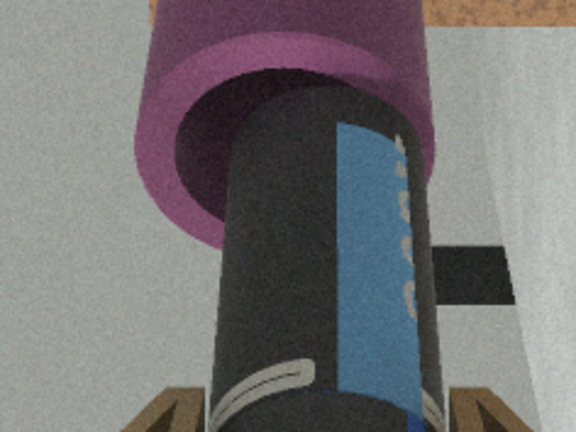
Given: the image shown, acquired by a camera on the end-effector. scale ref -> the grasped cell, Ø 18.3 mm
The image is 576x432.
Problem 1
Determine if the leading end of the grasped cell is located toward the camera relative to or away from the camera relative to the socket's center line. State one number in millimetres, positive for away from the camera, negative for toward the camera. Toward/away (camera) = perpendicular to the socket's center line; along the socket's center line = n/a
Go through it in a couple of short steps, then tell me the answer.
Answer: Tip at x=327, y=159, socket at x=284, y=155
Gap along the axis ≈ 1.7 mm
Pushed straight in, it lands at x=327, y=146
Its miss has a component of 9.5 px toward the camera
Scale that way ≈ 7.99 px/mm
Offset = 9.5 / 7.99 = 1.2 mm
Final answer: -1.2

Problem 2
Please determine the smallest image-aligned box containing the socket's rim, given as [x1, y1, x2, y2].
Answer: [174, 68, 394, 236]

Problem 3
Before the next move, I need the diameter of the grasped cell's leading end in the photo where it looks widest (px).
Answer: 193 px

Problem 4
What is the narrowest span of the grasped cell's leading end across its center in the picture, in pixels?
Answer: 147 px

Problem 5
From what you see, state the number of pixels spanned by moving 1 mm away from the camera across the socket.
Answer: 8.0

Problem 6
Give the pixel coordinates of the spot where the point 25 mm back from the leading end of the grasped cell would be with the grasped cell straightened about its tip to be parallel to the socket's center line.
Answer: x=327, y=387

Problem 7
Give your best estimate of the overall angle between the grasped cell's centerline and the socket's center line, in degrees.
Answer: 0 degrees
